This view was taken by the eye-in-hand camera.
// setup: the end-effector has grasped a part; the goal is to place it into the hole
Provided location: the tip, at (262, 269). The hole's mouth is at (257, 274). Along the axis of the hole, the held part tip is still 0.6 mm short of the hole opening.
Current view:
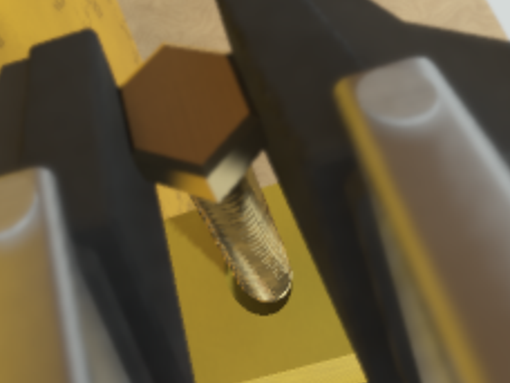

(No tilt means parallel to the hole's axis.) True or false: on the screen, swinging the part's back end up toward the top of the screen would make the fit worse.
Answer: True
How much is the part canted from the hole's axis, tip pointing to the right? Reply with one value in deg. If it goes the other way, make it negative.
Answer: -4
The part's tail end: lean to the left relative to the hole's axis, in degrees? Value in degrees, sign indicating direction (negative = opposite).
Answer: -4
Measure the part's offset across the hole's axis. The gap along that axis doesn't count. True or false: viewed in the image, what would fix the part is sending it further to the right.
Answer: False
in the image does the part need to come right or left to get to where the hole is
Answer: left
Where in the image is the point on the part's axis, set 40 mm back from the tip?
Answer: (199, 136)
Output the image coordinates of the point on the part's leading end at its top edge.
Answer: (256, 239)
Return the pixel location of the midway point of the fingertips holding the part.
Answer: (182, 93)
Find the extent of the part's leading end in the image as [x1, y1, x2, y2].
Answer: [235, 239, 291, 302]
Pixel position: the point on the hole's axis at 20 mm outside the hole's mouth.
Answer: (222, 242)
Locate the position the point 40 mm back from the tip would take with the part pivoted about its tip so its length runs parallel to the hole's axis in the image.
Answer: (177, 188)
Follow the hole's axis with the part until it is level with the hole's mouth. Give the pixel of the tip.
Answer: (263, 270)
